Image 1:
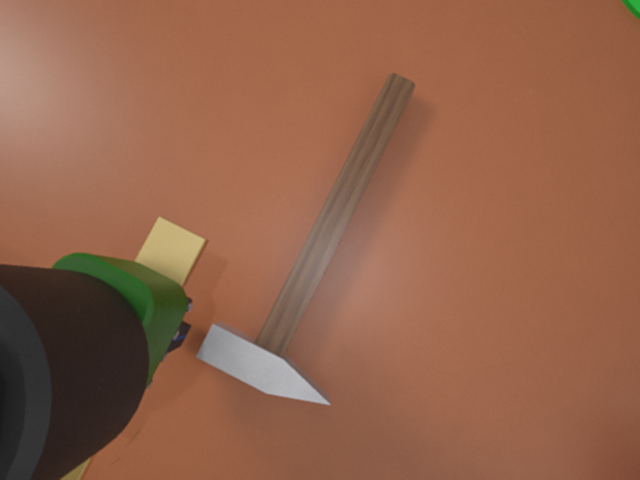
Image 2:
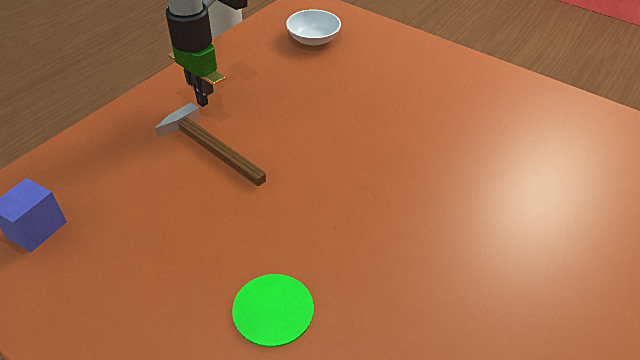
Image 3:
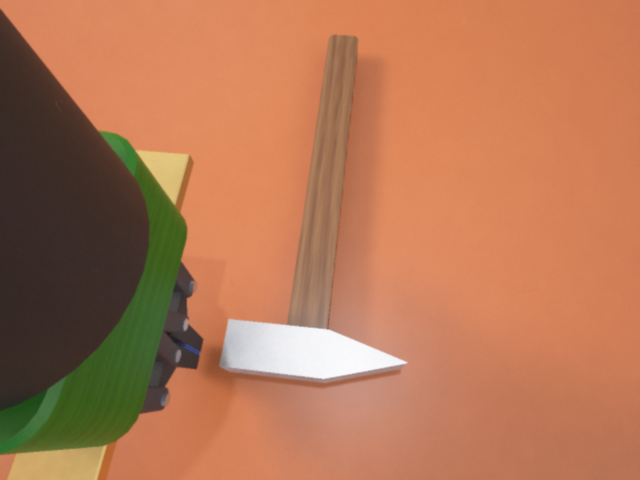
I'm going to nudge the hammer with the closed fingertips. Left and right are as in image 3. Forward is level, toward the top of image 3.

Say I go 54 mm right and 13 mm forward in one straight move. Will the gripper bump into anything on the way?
Yes.
